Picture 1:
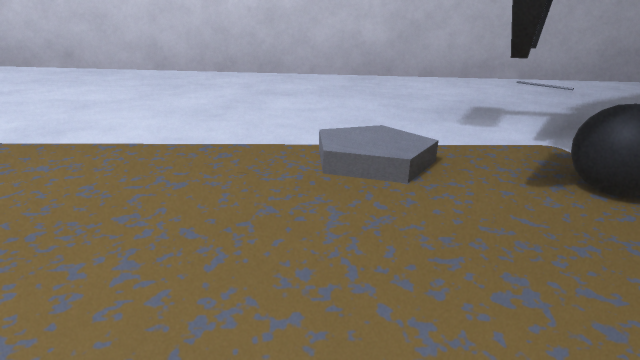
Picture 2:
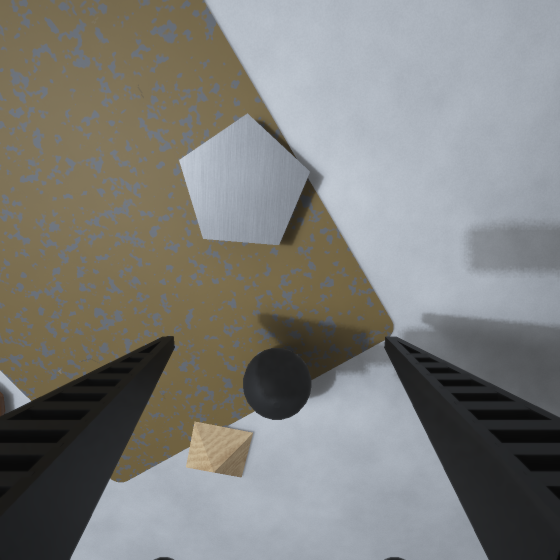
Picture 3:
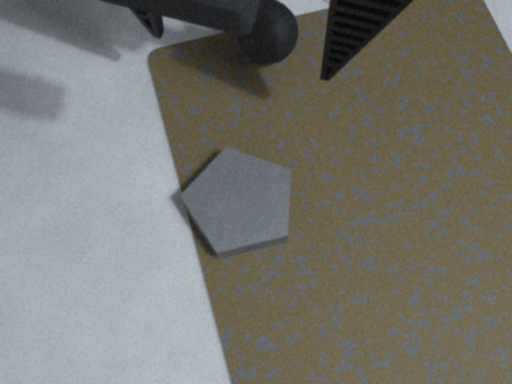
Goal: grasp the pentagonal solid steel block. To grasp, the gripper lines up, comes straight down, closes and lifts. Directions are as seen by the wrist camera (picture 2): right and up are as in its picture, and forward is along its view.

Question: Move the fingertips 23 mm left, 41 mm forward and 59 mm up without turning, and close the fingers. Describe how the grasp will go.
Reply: It's held firmly, and lifts cleanly.

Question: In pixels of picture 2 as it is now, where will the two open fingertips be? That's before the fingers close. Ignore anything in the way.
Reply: (158, 224) and (321, 224)
